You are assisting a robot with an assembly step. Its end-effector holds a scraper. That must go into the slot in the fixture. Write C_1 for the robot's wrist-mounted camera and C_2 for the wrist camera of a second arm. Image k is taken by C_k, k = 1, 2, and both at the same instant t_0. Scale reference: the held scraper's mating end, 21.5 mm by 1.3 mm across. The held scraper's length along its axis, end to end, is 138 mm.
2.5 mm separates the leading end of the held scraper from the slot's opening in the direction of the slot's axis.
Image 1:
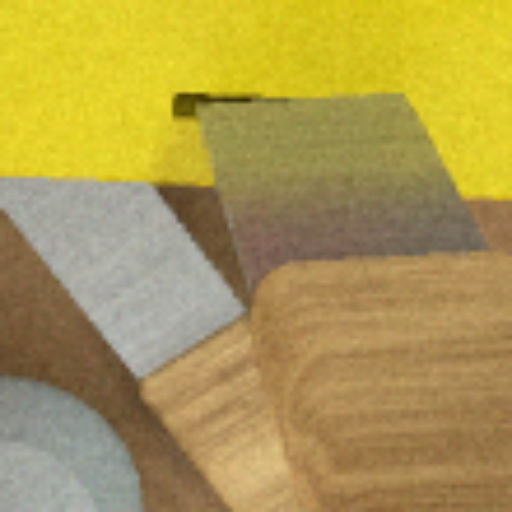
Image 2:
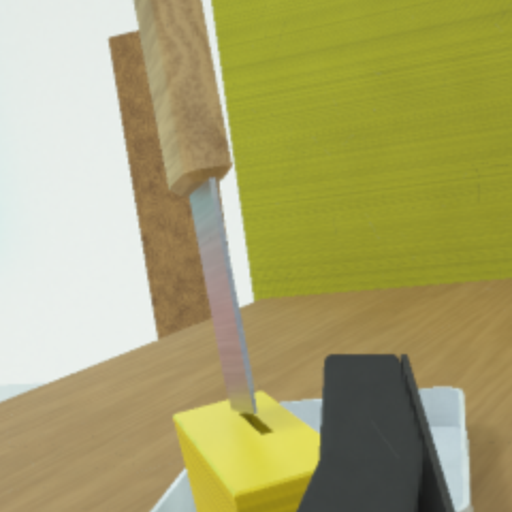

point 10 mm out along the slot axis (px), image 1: (283, 140)
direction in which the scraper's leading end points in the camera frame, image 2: [0.19, 0.98, 0.10]
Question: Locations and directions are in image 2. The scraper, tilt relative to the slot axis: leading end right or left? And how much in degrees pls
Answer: 2° left
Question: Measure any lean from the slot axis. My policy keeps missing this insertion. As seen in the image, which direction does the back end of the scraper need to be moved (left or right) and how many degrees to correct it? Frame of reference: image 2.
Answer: Left, 2 degrees
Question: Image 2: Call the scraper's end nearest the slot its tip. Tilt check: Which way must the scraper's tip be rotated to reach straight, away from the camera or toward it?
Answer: The tip must be rotated 9° away from the camera.
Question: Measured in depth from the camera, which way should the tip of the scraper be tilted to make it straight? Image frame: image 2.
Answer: Away from the camera
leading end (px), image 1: (298, 101)
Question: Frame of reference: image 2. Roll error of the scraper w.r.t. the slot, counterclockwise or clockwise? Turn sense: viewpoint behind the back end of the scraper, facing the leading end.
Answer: counterclockwise
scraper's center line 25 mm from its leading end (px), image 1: (339, 197)
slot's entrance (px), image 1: (283, 110)
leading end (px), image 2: (243, 411)
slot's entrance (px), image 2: (255, 422)
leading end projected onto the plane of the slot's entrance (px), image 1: (298, 94)
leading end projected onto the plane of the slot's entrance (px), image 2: (246, 423)
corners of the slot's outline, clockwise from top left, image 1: (173, 92), (397, 102), (393, 127), (171, 118)
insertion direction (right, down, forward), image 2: [0.22, 0.94, 0.25]
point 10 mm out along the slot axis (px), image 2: (245, 377)
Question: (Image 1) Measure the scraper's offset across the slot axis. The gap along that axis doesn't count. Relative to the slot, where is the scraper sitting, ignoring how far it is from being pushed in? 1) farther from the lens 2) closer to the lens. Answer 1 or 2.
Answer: 2
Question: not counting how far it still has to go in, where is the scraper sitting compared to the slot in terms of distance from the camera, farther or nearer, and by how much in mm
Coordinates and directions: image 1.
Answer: nearer, 1.5 mm
